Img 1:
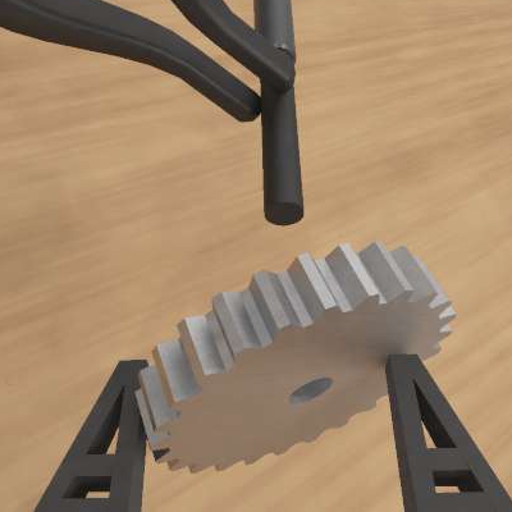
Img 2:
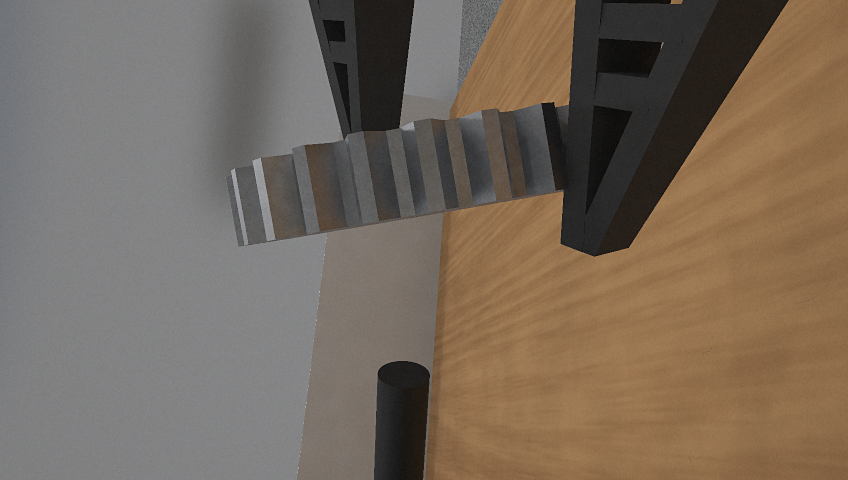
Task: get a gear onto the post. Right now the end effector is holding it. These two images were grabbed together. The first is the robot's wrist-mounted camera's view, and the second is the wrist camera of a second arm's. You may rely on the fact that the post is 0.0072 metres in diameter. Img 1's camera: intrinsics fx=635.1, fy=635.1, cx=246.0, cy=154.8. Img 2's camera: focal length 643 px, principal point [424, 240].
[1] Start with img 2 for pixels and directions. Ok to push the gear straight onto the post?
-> Not yet. Swing the gear's back end 13° right and 17° toward the camera, pivoting on its leading end. Shift the gear 3 mm left and 2 mm toward the camera. Then push it straight on.
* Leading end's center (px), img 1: [288, 343]
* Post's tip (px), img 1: [284, 214]
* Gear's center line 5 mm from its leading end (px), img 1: [301, 371]
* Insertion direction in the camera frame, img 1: [-0.01, -0.75, 0.66]
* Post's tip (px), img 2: [403, 374]
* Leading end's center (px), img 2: [436, 212]
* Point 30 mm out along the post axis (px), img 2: [414, 158]
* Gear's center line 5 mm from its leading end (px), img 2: [429, 174]
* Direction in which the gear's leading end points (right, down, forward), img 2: [0.17, 0.98, 0.03]
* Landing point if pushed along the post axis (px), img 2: [426, 368]
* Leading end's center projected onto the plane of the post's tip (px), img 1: [282, 225]
